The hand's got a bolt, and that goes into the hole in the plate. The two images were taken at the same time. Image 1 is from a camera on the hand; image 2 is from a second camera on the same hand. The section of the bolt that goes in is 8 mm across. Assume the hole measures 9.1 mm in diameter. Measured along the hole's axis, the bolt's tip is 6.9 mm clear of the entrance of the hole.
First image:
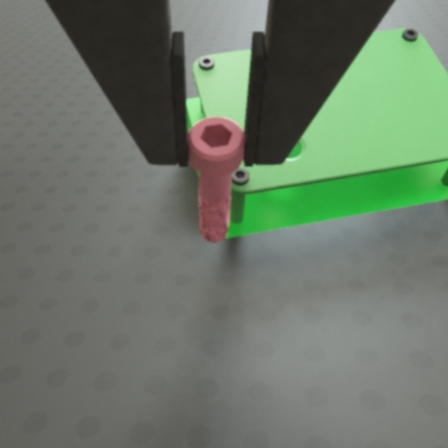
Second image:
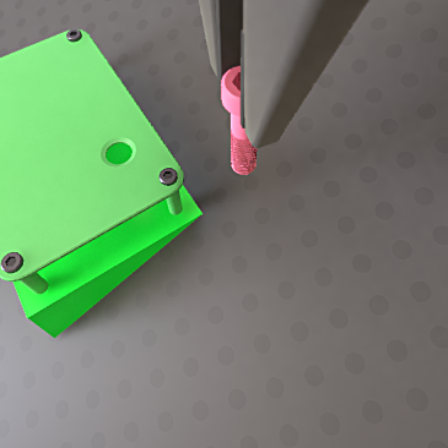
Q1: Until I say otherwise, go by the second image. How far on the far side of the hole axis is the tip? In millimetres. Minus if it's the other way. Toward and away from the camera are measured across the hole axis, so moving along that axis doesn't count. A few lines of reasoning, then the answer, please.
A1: The second image: tip at (243, 164), hole at (118, 151)
The first image: tip at (213, 230), hole at (288, 146)
Let g be the gap along the axis, d the offset away from the second image's camera, and s the offset to the right in the second image
s ≈ 39.3 mm
In the second image it looks -17.5 mm out along the axis: 0.57 g + 0.8 d - 0.17 s = -17.5
In the first image it looks -15.4 mm across the axis (right is positive): 1.0 d + 0.07 s = -15.4
Solving: g = 6.5 mm, d = -18.2 mm
Answer: -18.2
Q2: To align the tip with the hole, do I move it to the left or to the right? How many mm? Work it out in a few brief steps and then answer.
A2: Tip at (243, 164), hole at (118, 151)
Gap along the axis ≈ 6.9 mm
Pushed straight in, it lands at (243, 175)
Its miss has a component of 118.3 px to the right
Scale that way ≈ 3.01 px/mm
Offset = 118.3 / 3.01 = 39.3 mm
Answer: left, 39.3 mm
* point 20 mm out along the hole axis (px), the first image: (296, 102)
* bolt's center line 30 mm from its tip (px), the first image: (215, 164)
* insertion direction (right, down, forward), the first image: [0.00, 0.57, 0.82]
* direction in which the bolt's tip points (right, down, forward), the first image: [0.00, 0.57, 0.82]
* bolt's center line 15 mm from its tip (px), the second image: (244, 138)
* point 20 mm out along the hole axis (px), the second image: (105, 116)
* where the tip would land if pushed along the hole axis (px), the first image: (213, 243)
